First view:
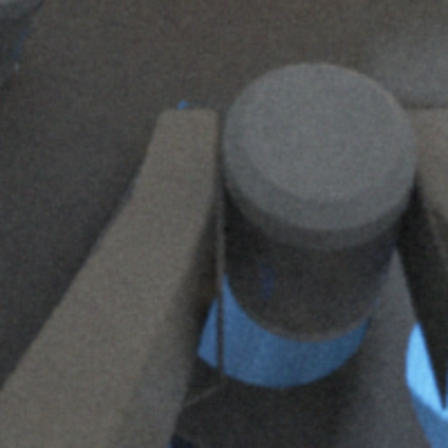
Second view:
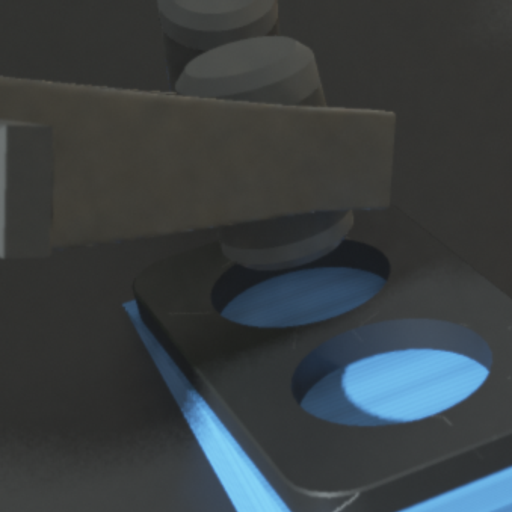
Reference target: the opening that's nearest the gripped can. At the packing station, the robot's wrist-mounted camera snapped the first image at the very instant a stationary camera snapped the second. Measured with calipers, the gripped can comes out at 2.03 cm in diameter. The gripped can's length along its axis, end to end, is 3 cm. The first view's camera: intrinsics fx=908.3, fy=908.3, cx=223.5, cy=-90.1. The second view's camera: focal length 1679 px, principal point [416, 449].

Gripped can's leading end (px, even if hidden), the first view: [303, 266]
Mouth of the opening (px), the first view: [270, 273]
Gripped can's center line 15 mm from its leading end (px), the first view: [311, 204]
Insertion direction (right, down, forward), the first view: [-0.08, 0.74, 0.66]
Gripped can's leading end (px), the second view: [291, 245]
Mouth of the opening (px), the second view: [300, 280]
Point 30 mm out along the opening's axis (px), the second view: [263, 100]
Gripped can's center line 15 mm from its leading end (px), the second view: [266, 153]
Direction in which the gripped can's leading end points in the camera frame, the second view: [0.20, 0.84, 0.50]
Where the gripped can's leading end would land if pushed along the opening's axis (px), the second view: [301, 293]
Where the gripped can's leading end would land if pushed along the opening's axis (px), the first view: [294, 297]

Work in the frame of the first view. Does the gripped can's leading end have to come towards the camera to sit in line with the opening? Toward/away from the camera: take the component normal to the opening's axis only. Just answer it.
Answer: No

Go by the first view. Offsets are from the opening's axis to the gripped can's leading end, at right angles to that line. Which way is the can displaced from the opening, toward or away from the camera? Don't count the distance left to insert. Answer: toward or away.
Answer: toward

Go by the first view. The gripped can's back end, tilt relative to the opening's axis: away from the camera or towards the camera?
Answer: Towards

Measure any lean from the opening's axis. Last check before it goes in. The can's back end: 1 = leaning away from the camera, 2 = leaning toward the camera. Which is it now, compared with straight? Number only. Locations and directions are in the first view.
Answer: 2

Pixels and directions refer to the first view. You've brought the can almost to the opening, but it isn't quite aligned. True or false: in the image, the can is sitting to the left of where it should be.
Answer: False

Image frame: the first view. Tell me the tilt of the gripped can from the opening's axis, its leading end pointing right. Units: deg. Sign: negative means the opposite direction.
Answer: 4.2
